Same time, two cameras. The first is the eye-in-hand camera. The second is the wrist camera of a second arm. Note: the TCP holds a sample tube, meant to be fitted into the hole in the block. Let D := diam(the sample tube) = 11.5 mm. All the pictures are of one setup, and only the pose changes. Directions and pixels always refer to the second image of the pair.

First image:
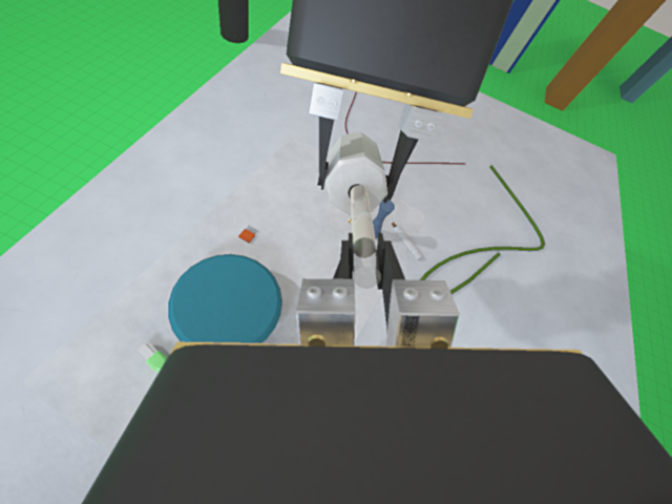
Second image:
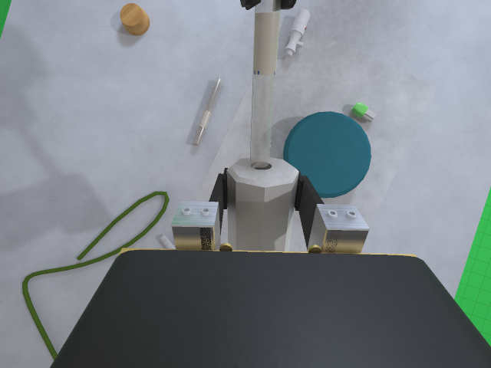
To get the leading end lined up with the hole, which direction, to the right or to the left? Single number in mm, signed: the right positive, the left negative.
1.3

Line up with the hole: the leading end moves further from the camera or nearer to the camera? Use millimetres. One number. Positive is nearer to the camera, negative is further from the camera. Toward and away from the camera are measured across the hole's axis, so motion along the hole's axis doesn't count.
-1.0

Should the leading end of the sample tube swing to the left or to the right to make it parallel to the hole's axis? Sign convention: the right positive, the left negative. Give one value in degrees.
0

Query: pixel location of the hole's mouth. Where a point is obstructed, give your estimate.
x=261, y=165

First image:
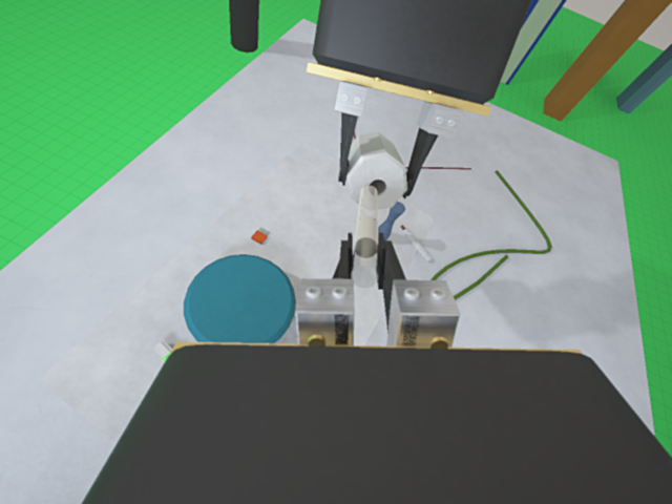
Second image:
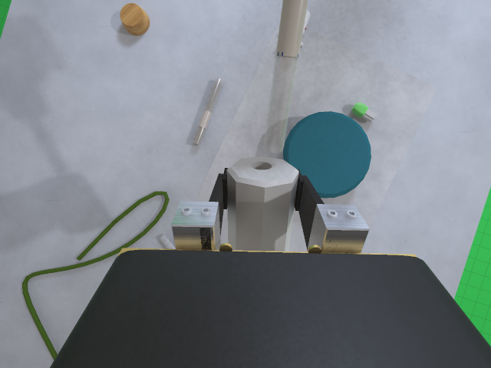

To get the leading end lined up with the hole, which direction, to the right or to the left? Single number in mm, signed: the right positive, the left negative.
-6.3

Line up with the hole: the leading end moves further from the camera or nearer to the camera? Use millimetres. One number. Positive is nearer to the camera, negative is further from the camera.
2.2

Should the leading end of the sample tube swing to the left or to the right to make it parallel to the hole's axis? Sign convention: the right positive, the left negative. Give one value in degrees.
4

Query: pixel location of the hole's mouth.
x=261, y=165

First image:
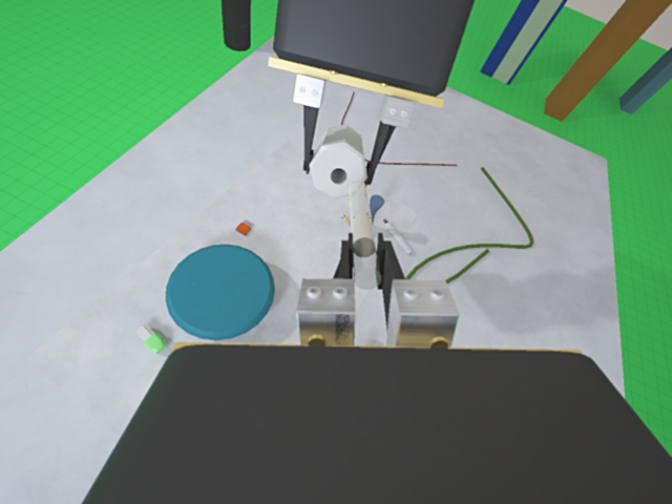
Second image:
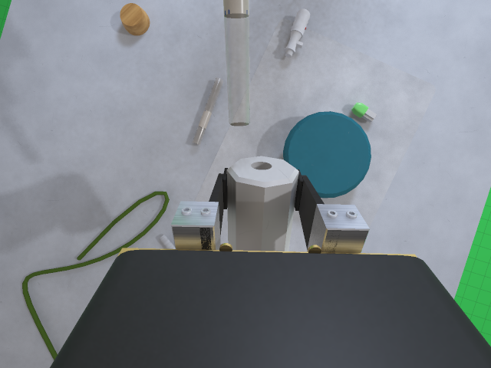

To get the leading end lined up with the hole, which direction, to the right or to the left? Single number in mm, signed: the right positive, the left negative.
13.2

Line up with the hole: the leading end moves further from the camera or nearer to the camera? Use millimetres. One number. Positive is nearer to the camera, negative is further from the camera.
-3.3

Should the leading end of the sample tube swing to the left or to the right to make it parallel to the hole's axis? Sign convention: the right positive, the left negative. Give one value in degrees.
-2

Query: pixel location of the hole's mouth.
x=261, y=165

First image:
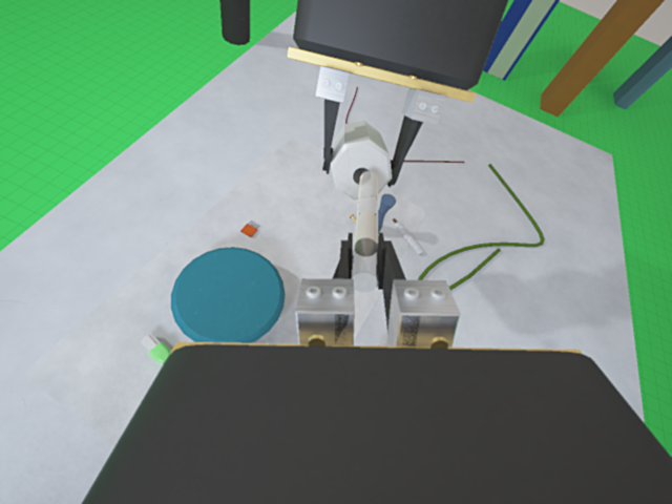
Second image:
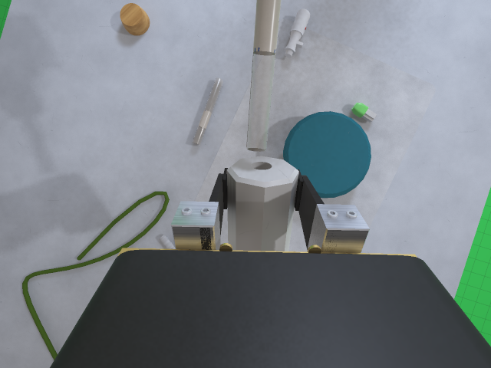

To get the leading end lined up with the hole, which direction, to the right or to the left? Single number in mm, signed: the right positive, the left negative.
3.5

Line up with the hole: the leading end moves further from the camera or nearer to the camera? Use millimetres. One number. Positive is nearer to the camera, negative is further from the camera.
-3.2

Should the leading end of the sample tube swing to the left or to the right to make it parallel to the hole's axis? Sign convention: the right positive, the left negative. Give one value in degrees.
2

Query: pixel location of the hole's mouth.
x=261, y=165

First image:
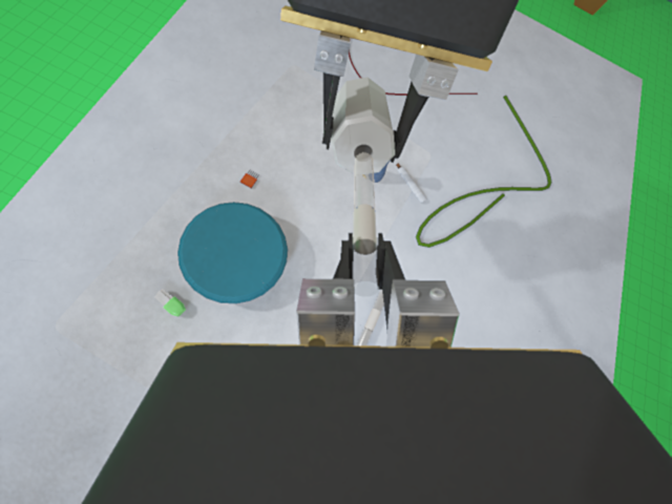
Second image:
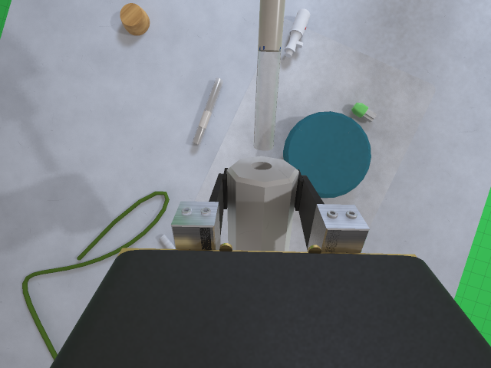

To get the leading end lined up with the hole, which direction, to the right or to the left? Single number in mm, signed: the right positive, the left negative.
-0.6

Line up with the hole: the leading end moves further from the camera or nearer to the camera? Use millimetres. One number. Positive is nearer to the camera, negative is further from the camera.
-1.6

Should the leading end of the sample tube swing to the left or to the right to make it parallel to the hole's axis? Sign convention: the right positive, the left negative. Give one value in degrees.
1

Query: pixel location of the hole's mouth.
x=261, y=165
